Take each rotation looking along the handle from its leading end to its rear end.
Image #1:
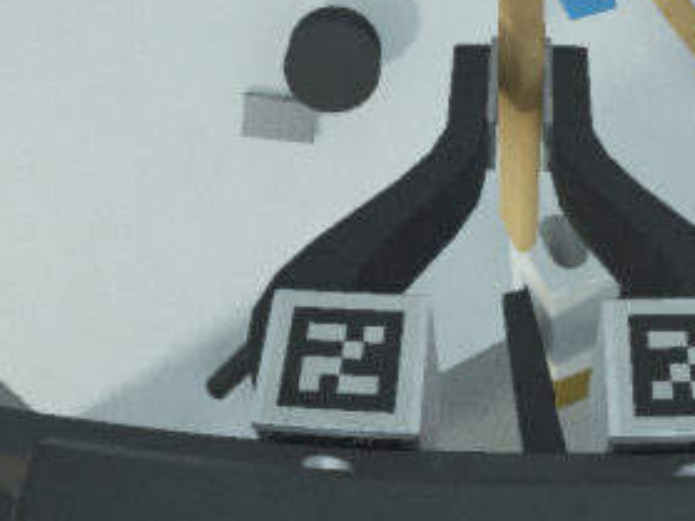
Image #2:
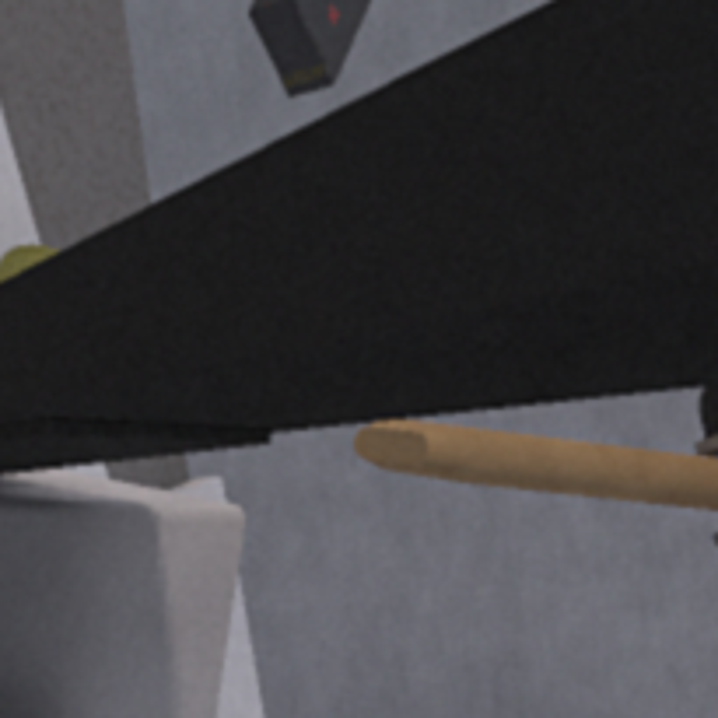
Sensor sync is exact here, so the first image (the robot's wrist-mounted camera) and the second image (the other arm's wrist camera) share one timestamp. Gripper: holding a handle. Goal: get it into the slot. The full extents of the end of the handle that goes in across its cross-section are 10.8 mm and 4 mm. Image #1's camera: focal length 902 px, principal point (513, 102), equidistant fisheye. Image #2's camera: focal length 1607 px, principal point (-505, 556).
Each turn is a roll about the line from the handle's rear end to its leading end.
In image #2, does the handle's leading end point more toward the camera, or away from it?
toward
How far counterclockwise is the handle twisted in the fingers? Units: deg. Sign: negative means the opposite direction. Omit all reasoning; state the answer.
-24
